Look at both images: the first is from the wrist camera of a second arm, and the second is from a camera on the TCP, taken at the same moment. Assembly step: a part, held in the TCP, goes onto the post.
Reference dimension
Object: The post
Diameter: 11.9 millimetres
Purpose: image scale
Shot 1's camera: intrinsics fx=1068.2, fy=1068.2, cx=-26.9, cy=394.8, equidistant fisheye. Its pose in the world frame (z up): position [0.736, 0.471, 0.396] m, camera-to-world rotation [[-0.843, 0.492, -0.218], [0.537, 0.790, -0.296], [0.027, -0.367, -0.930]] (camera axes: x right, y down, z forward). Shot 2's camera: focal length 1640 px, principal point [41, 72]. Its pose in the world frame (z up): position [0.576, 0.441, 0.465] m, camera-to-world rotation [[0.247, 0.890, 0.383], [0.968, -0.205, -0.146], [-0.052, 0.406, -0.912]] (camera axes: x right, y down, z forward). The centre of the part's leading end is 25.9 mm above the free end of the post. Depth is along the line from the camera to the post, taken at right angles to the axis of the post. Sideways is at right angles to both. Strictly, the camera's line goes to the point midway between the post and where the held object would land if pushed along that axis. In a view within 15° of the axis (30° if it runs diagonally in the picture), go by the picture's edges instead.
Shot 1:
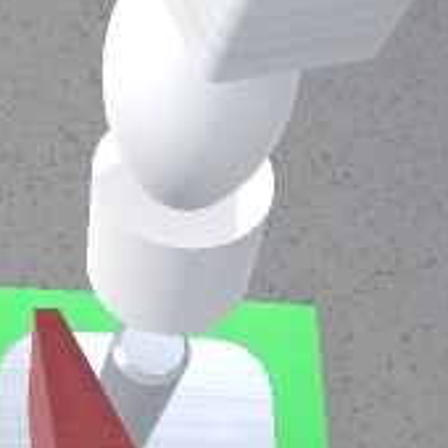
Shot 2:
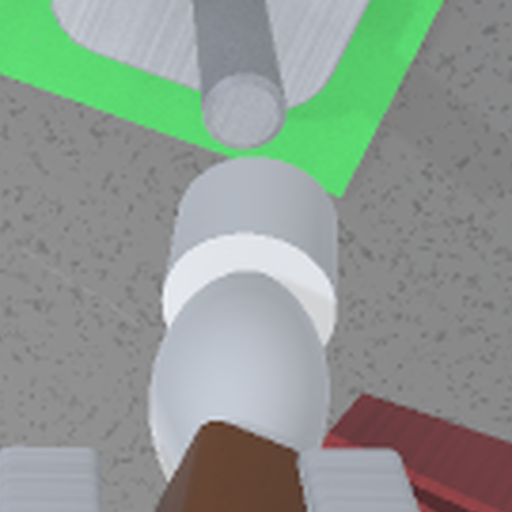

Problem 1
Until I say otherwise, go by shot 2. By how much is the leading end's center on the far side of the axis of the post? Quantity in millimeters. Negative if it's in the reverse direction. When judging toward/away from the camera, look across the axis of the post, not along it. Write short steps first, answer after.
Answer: Shot 2: leading end at [257, 225], post at [245, 115]
Shot 1: leading end at [168, 266], post at [153, 344]
Let g be the gap along the axis, d the offset away from shot 2's camera, and s the offset to the right in shot 2
s ≈ -0.5 mm
In shot 2 it looks 14.0 mm out along the axis: 0.43 g + 0.9 d = 14.0
In shot 1 it looks 9.7 mm out along the axis: 0.45 g - 0.72 d - 0.53 s = 9.7
Solving: g = 26.0 mm, d = 3.1 mm
Answer: +3.1
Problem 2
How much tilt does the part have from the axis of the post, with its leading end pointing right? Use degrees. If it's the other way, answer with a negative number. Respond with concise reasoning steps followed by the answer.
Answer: Leading end at [257, 225]
50 mm back along its center line: [229, 487]
If it were straight, that would be at [291, 473]
The difference has a component of 64.1 px left
At about 10.08 px/mm, that's 64.1 / 10.08 = 6.4 mm
Its tail end leans asin(6.4 / 50) = 7° that way, so its leading end points right
Answer: +7
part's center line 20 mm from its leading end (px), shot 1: [185, 163]
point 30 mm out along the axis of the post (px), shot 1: [196, 244]
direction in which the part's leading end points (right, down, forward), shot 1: [0.06, 0.46, 0.89]
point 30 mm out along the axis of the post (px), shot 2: [260, 219]
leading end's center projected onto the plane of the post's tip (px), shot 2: [244, 135]
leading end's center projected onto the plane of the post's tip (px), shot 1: [134, 351]
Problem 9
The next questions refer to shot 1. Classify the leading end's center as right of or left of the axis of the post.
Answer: left
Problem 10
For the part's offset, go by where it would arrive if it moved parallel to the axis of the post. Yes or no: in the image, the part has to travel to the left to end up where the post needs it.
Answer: No
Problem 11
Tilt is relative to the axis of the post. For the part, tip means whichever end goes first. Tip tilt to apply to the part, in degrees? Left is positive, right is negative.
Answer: +7°
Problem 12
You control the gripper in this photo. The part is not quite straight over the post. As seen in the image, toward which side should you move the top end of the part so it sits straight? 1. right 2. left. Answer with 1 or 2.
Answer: 1
